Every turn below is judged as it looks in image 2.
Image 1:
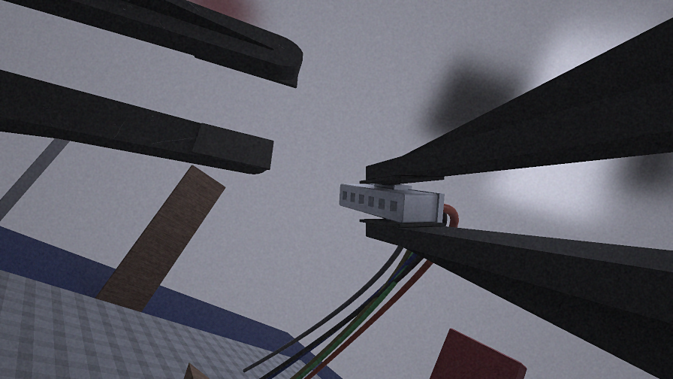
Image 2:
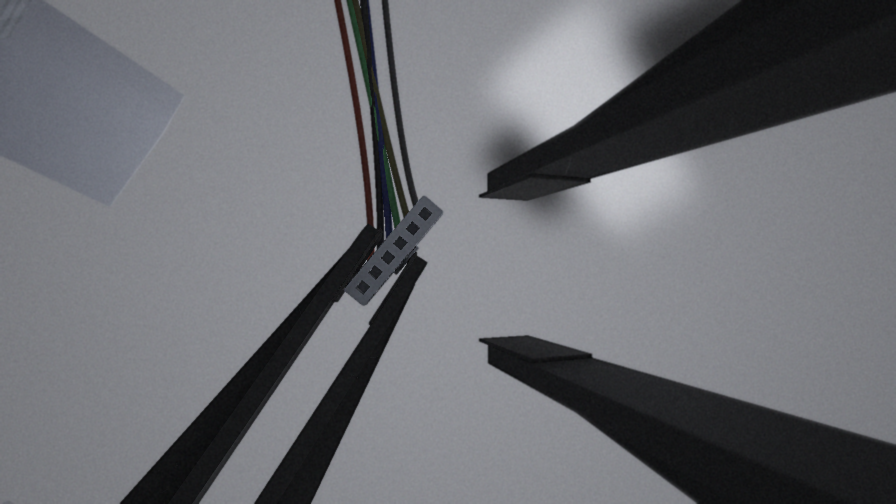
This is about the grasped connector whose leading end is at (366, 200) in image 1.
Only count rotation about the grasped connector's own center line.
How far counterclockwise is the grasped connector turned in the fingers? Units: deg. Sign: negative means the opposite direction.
-7
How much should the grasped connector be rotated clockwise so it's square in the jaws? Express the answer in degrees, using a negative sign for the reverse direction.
-7
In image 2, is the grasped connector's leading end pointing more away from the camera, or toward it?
toward
